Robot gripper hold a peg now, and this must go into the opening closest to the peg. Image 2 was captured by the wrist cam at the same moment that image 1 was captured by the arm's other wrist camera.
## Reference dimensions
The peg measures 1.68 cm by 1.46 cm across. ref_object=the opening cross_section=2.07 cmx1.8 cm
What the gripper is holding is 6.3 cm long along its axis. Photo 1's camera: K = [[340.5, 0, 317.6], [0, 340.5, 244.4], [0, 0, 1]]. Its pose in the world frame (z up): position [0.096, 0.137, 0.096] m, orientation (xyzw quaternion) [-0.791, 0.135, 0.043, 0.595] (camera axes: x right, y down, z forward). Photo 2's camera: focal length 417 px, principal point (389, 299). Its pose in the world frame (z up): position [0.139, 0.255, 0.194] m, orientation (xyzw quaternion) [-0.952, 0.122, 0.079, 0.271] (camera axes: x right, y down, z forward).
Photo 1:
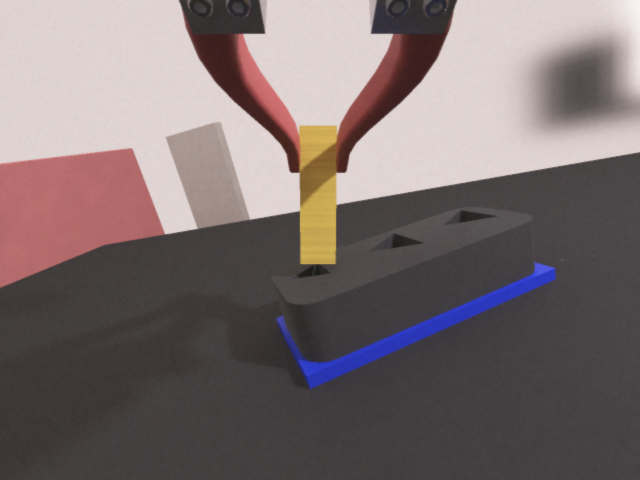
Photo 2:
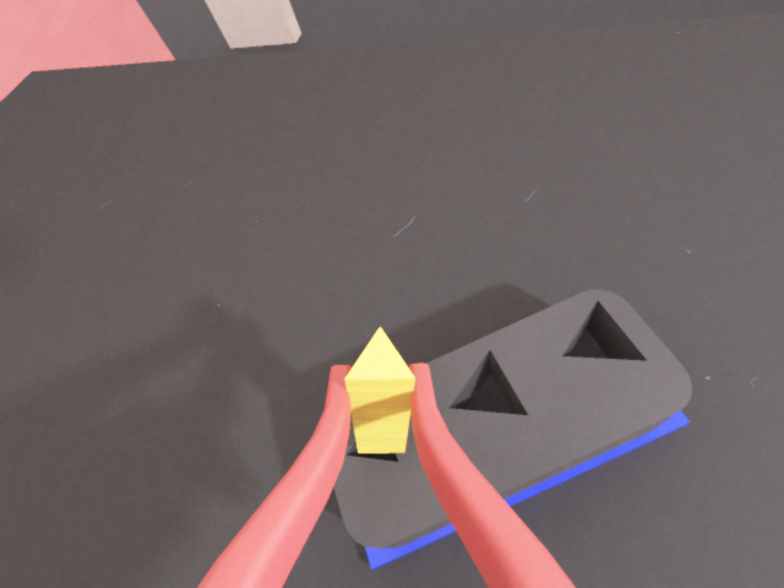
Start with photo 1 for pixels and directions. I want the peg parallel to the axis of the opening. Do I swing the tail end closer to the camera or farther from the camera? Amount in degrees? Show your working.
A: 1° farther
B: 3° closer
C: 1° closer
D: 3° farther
If it were straight, the peg would be seen about 71° from end-on
It's seen about 74° from end-on
Its tail end leans 74 - 71 = 3° farther from the camera, so its tip points closer to the camera
Answer: B

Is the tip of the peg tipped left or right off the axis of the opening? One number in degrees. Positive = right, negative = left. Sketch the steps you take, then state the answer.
Tip at (318, 261)
50 mm back along its center line: (318, 156)
If it were straight, that would be at (292, 159)
The difference has a component of 25.7 px right
At about 2.19 px/mm, that's 25.7 / 2.19 = 11.7 mm
Its tail end leans asin(11.7 / 50) = 14° that way, so its tip points left
Answer: -14

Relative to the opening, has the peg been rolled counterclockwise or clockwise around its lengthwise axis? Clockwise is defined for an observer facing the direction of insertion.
Counterclockwise
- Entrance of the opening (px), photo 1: (312, 271)
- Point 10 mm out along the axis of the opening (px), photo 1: (308, 252)
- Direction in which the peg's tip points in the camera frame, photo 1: [0.00, 0.98, 0.22]
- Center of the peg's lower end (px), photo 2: (381, 439)
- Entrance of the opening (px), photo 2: (374, 442)
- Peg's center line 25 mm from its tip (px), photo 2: (381, 415)
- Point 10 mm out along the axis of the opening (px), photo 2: (367, 436)
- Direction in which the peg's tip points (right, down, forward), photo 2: [-0.01, 0.58, 0.82]
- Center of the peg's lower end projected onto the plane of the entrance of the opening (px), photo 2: (384, 442)
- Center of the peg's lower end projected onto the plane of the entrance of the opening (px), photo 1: (320, 269)

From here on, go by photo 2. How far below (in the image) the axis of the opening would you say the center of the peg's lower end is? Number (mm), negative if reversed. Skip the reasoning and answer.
0.2

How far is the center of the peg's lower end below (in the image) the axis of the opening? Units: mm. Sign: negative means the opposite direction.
0.2
